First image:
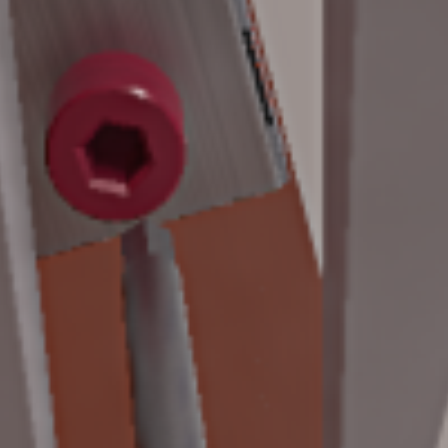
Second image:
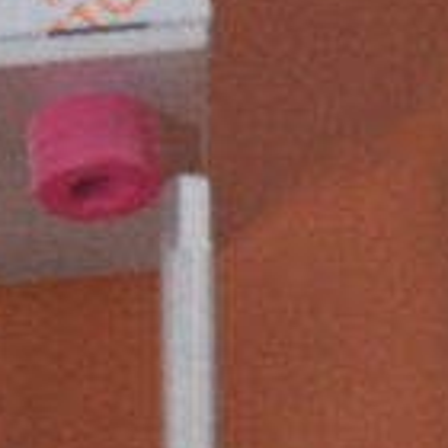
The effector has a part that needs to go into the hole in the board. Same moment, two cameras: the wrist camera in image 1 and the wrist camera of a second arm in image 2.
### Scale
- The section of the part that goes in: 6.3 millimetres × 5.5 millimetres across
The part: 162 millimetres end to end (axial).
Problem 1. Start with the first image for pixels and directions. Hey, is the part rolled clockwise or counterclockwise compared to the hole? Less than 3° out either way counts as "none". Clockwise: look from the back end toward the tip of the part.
Clockwise
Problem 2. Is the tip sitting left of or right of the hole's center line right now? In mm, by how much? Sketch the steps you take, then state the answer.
Tip at [146, 245], hole at [115, 157]
Gap along the axis ≈ 0.5 mm
Pushed straight in, it lands at [146, 243]
Its miss has a component of 29.6 px right
Scale that way ≈ 9.32 px/mm
Offset = 29.6 / 9.32 = 3.2 mm
=> 3.2 mm right
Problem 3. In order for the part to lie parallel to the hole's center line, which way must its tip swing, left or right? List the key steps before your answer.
Tip at [146, 245]
30 mm back along its center line: [160, 363]
If it were straight, that would be at [150, 397]
The difference has a component of 10.1 px right
At about 10.27 px/mm, that's 10.1 / 10.27 = 1.0 mm
Its back end leans asin(1.0 / 30) = 2° that way, so its tip points left
=> Right
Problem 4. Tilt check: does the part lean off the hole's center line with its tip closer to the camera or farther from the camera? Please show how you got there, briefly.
If it were straight, the part would be seen about 28° from end-on
It's seen about 21° from end-on
Its back end leans 28 - 21 = 7° closer to the camera, so its tip points farther from the camera
=> Farther
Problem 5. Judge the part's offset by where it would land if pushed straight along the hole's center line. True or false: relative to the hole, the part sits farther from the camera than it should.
True
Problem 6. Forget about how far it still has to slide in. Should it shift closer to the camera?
Yes
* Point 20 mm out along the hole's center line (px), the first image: [115, 251]
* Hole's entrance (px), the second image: [99, 192]
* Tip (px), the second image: [188, 187]
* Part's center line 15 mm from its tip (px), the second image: [189, 302]
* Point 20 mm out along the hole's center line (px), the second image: [116, 352]
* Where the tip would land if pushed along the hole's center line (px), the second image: [188, 183]
